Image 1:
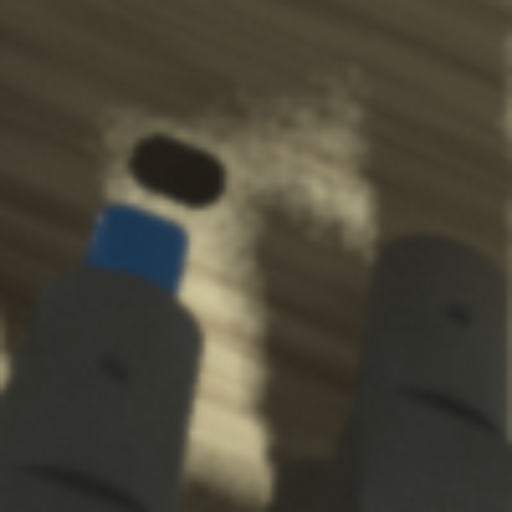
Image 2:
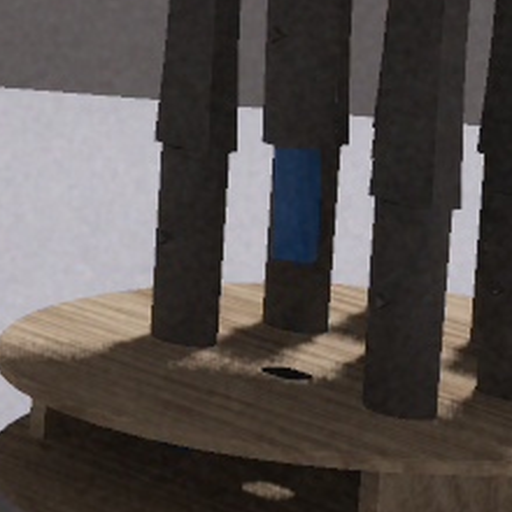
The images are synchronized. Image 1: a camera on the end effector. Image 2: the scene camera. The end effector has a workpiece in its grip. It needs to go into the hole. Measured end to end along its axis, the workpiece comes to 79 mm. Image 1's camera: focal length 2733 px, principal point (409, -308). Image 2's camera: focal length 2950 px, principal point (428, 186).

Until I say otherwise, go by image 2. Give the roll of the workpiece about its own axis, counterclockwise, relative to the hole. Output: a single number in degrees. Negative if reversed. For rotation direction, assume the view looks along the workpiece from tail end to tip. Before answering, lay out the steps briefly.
Across its tip, its midline runs from (282, 259) to (305, 256)
Matched to the hole, that would run from (282, 259) to (305, 257)
So it's rolled about 1° counterclockwise
Answer: 1

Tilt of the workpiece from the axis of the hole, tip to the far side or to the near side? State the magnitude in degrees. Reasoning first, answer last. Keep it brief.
Tip at (294, 258)
20 mm back along its center line: (300, 91)
If it were straight, that would be at (305, 92)
The difference has a component of 0.7 px to the far side
At about 1.12 px/mm, that's 0.7 / 1.12 = 0.6 mm
Its tail end leans asin(0.6 / 20) = 2° that way, so its tip points to the near side
Answer: near side, 2°

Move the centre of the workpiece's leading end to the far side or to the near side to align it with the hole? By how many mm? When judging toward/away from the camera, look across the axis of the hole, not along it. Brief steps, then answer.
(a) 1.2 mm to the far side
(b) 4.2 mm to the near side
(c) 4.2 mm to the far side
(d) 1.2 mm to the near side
Image 2: tip at (294, 258), hole at (287, 373)
Image 1: tip at (142, 234), hole at (178, 171)
Let g be the gap along the axis, d the offset away from image 2's camera, and s the offset to the right in image 2
s ≈ -0.1 mm
In image 2 it looks 13.7 mm out along the axis: 0.97 g + 0.23 d = 13.7
In image 1 it looks -0.8 mm across the axis (right is positive): 0.7 d - 0.71 s = -0.8
Solving: g = 14.4 mm, d = -1.2 mm
Answer: a

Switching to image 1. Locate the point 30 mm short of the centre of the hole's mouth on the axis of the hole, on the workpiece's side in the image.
(113, 355)

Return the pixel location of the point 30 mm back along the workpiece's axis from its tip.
(87, 458)

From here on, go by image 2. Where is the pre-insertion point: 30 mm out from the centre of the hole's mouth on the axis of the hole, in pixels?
(303, 127)

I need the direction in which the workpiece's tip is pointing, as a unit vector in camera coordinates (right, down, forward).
[-0.04, 0.99, 0.13]

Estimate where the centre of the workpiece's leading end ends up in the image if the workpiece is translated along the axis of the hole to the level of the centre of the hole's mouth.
(285, 375)

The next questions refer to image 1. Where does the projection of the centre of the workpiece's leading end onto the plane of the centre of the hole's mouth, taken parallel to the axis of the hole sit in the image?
(171, 155)
